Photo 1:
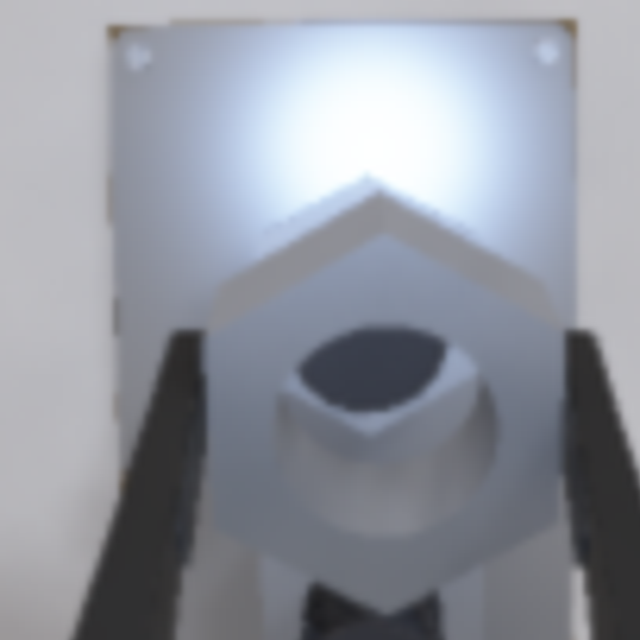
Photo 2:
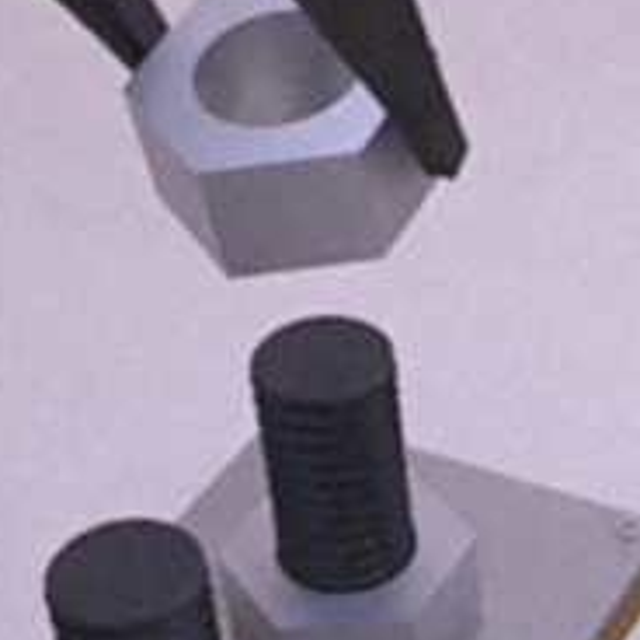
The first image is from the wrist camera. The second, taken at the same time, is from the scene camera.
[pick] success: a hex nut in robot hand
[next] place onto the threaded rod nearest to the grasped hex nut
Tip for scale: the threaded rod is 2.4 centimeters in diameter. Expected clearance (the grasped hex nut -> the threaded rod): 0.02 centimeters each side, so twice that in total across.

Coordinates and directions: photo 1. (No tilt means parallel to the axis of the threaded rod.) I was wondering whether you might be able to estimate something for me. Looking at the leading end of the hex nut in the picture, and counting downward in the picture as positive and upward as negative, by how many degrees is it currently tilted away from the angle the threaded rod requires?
-11°
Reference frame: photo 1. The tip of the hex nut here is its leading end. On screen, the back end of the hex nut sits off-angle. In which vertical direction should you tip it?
Up
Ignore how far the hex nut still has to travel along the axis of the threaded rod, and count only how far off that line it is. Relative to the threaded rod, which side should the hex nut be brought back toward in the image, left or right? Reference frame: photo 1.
Left
